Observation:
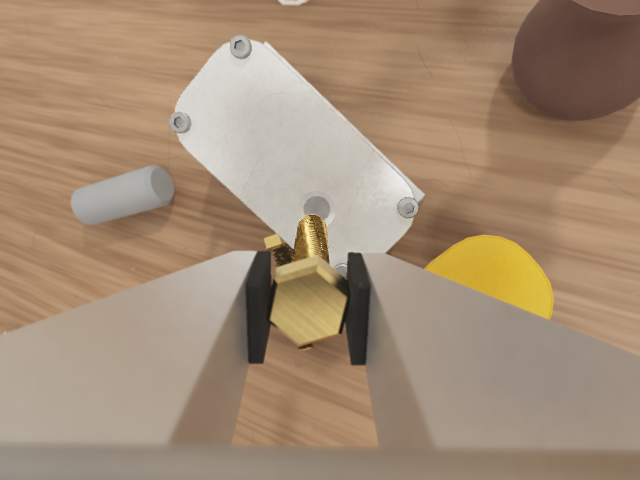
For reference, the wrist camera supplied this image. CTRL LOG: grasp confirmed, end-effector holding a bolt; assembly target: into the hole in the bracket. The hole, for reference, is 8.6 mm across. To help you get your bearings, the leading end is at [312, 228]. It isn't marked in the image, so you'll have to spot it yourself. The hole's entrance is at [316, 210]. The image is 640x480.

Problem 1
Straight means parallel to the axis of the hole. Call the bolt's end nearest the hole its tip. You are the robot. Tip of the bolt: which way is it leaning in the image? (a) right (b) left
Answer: b

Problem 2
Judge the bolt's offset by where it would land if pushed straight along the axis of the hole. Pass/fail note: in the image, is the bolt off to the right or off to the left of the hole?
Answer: Off to the right

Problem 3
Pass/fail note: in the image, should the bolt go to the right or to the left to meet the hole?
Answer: To the left

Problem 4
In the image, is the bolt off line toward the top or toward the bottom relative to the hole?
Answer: Toward the bottom

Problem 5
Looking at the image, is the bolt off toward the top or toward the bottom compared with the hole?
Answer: It's off toward the bottom of the image.

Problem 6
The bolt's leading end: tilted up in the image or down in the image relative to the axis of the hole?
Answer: Up

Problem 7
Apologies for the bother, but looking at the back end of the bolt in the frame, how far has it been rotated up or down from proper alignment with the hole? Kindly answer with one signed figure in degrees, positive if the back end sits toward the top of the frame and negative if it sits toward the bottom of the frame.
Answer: -5°

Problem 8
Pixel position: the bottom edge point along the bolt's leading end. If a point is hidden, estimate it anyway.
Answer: [312, 241]

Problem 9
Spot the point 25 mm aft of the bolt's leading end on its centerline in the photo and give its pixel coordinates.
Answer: [310, 257]

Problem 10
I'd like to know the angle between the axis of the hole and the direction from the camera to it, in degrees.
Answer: 9

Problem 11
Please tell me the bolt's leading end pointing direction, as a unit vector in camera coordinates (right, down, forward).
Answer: [0.01, -0.28, 0.96]

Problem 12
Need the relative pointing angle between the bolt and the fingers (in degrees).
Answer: 2

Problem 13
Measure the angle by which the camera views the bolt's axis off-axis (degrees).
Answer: 14

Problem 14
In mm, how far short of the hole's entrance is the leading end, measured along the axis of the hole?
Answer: Unclear from nearly end-on: roughly 14 to 29 mm. A look from the side would help.

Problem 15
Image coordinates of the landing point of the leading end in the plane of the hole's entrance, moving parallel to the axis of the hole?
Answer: [319, 216]
